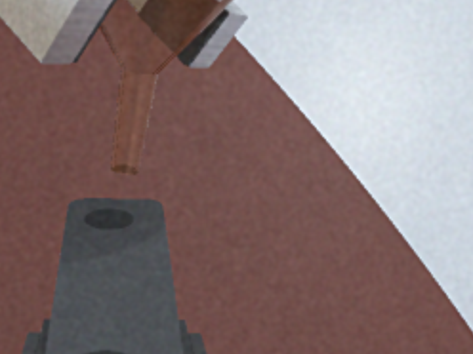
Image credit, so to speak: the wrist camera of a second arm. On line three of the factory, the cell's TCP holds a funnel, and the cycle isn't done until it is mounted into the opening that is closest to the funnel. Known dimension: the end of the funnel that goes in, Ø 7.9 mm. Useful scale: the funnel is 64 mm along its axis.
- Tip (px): [124, 170]
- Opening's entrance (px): [109, 218]
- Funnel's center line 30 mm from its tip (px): [144, 36]
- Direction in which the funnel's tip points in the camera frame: [-0.14, 0.89, 0.43]
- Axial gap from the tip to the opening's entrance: 10.0 mm
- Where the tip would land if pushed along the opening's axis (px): [123, 211]
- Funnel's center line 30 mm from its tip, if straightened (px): [126, 36]
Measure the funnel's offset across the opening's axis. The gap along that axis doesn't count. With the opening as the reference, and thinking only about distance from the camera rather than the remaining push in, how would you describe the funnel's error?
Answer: Further from the camera than the target
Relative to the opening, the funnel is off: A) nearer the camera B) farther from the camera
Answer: B
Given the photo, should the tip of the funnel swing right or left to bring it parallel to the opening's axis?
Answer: Right
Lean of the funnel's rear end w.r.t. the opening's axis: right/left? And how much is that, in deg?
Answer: Right, 7°
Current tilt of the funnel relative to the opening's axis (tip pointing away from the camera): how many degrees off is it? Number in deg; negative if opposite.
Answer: -7
